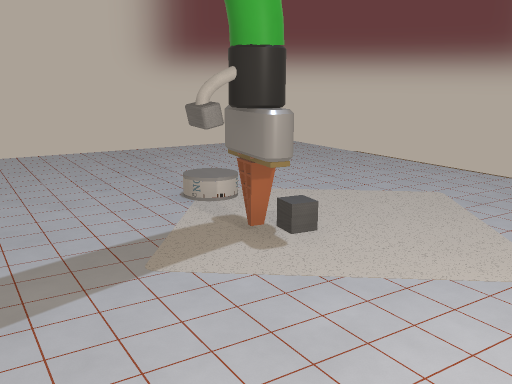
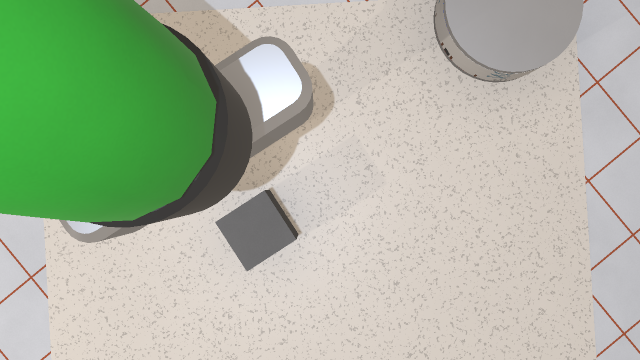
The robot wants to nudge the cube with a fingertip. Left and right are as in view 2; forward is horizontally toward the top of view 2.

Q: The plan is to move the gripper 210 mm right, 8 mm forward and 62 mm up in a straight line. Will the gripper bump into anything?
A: No.
